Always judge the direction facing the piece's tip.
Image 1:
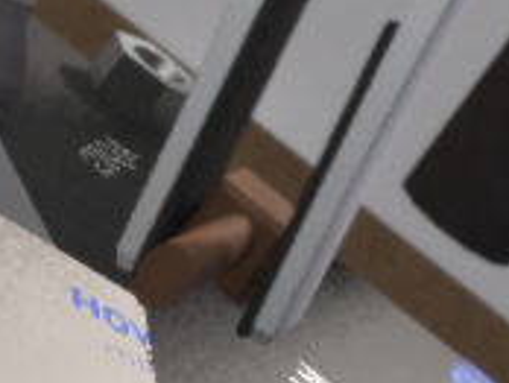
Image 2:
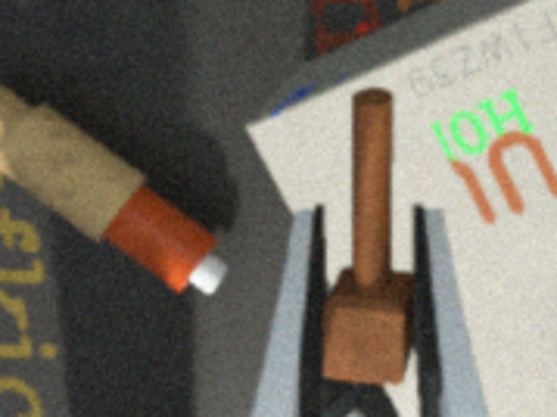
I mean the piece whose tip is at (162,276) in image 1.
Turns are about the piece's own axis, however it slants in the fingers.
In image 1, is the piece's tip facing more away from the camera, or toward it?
Toward
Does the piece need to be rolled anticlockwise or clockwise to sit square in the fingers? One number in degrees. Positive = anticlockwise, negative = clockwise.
11
